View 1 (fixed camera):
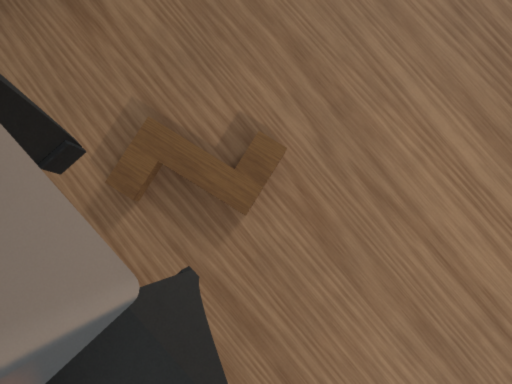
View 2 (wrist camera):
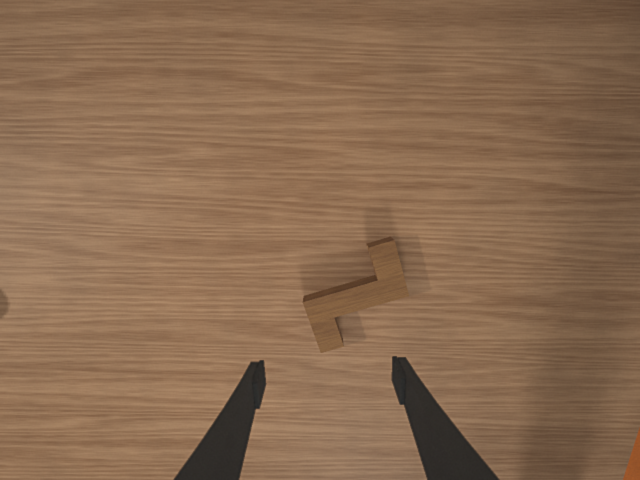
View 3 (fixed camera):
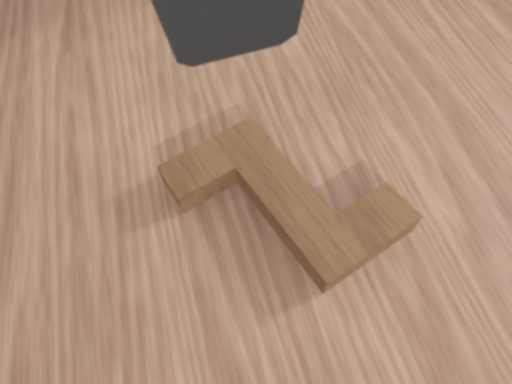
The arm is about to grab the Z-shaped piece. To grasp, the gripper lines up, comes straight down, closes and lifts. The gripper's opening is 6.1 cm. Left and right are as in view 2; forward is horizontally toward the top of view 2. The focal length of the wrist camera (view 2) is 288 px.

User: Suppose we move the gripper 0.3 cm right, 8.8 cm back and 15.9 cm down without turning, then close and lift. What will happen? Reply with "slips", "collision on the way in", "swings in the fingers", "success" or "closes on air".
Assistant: success
